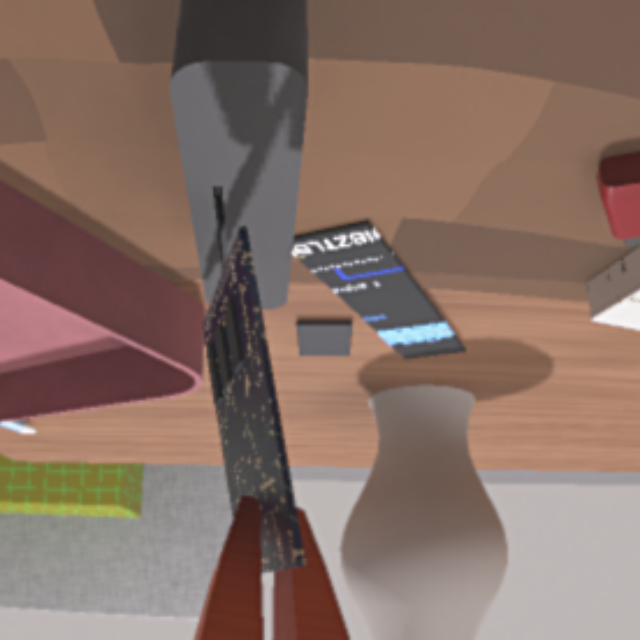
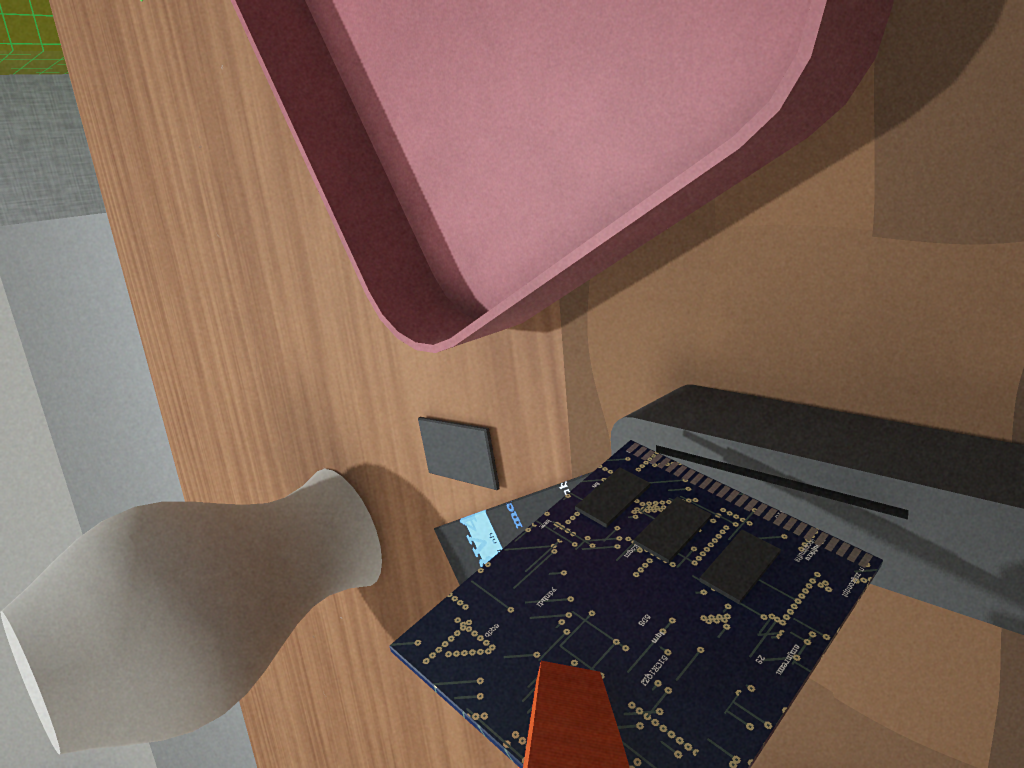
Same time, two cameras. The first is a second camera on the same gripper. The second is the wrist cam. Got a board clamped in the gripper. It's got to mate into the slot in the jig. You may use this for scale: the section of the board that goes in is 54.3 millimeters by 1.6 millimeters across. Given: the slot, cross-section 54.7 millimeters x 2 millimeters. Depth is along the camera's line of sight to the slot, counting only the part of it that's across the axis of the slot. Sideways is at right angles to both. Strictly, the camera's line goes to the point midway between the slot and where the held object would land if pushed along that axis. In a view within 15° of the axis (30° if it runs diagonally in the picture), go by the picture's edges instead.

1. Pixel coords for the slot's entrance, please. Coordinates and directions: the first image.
[223, 245]
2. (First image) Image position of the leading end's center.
[221, 281]
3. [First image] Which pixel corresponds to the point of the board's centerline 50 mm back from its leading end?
[255, 488]
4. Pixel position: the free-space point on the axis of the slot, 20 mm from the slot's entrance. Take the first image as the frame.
[219, 321]
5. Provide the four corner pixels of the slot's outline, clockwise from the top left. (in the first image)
[212, 187], [222, 187], [230, 290], [223, 290]
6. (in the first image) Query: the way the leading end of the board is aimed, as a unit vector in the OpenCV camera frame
[-0.16, -0.97, 0.15]
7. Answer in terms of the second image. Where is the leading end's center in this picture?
[742, 495]
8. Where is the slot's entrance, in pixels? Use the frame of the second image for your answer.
[766, 477]
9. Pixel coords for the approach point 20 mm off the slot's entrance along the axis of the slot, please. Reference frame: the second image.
[716, 516]
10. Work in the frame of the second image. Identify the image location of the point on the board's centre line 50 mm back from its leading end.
[587, 665]
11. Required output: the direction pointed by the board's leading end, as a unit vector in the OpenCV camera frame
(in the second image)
[0.68, -0.45, 0.58]
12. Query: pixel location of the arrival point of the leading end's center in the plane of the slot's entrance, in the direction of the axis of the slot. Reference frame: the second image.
[765, 477]
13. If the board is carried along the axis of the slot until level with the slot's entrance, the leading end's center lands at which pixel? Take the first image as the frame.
[223, 246]
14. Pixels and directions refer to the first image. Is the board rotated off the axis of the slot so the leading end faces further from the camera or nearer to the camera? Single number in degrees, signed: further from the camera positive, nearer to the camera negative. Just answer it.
0
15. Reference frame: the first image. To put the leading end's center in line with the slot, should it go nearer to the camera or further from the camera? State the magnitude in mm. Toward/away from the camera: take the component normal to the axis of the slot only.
0 mm
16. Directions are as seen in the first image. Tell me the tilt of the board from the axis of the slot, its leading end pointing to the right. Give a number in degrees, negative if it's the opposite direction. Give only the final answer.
-11
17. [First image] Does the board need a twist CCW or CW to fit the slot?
It needs a 12° twist CCW.
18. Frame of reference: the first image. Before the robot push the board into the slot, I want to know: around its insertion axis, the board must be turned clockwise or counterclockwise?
Counterclockwise
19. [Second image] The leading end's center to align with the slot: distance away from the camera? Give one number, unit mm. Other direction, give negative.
0
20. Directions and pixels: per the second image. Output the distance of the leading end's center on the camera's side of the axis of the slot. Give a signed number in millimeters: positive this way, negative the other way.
0
